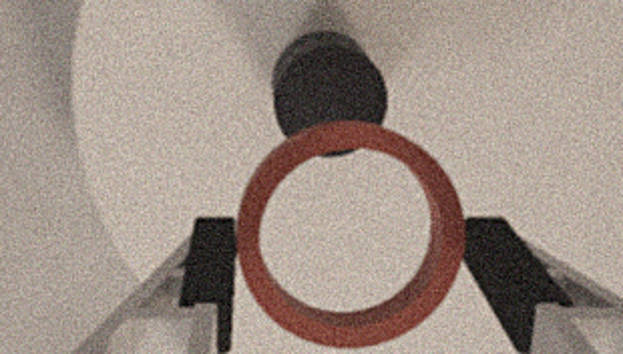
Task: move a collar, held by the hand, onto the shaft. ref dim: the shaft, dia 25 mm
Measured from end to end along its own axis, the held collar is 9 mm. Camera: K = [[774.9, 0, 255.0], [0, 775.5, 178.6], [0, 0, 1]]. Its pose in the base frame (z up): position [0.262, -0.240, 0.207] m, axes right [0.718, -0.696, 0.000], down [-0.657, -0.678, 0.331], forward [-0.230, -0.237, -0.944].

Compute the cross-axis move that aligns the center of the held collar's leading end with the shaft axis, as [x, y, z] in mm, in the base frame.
[11.2, 11.9, 0.0]
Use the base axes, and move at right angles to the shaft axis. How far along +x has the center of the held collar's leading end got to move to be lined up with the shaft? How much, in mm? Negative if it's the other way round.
+11.2
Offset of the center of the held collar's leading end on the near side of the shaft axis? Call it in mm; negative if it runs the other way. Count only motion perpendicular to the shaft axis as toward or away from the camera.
-15.5
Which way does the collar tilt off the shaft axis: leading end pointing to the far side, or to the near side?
far side
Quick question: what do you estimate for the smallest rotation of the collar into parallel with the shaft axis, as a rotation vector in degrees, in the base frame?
[6, -8, 0]
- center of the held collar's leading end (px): [344, 228]
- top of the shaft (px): [330, 103]
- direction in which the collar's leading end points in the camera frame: [-0.03, -0.17, 0.99]
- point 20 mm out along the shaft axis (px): [340, 127]
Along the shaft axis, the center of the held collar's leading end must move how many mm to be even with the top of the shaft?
Hard to tell from nearly end-on: probably 18 to 36 mm. A side view would settle it.
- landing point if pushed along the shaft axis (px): [329, 174]
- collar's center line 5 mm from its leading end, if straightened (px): [347, 239]
